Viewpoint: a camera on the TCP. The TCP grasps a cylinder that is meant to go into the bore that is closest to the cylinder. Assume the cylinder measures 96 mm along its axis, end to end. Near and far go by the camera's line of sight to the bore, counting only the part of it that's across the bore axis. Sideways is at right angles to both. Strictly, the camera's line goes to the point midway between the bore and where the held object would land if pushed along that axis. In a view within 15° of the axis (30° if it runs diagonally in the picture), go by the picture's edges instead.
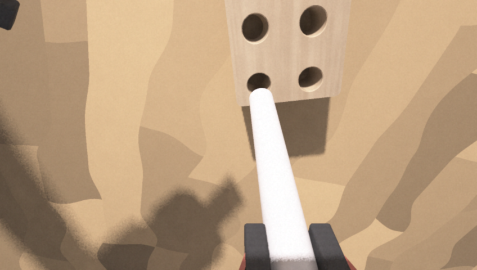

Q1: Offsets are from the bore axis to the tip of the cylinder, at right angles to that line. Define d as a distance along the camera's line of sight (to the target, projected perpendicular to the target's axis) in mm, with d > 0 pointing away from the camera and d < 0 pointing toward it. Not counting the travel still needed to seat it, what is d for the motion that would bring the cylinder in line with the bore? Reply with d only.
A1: -4.8
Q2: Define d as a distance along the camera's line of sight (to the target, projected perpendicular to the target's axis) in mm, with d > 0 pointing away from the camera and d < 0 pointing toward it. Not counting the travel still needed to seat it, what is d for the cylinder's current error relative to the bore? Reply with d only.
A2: 4.8
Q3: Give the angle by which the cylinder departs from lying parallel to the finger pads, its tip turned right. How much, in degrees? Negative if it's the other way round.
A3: -1
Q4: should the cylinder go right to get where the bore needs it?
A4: yes
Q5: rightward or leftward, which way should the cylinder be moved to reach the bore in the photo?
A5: rightward
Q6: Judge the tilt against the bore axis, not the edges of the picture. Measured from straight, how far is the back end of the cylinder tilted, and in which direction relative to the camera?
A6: 14°, away from the camera
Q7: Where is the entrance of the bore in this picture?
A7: (259, 85)
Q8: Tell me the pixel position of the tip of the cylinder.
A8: (260, 98)
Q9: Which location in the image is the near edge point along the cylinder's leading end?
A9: (257, 89)
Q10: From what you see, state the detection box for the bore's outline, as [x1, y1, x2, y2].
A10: [247, 73, 270, 96]
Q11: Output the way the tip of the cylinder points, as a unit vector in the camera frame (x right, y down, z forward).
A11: [-0.02, -0.67, 0.74]
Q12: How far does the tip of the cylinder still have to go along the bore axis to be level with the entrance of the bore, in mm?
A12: 12.3 mm
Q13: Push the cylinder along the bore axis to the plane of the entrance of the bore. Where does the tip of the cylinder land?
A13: (259, 92)
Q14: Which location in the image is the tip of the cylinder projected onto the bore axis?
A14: (261, 90)
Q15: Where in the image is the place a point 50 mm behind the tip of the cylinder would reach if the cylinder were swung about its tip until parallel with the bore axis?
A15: (273, 137)
